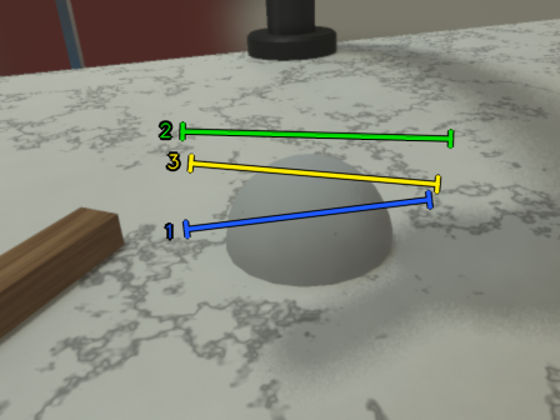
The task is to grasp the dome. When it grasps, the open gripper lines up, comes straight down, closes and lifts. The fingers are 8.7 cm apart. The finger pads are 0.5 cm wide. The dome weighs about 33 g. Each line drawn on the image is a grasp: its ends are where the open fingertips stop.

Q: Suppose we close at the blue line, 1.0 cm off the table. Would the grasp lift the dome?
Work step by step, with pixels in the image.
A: Open fingertips: (186, 229) and (429, 199)
Way in: clear.
The fingers overlap it by 2.0 cm from their tips.
Width at the pads: 5.5 cm
Once gripped, the pads press on it about 20° from head-on.
Weight: about 33 g
Center of mass: (308, 209), 0.2 cm horizontally from the middle of where it's gripped
The pads can hold that.
Answer: Yes
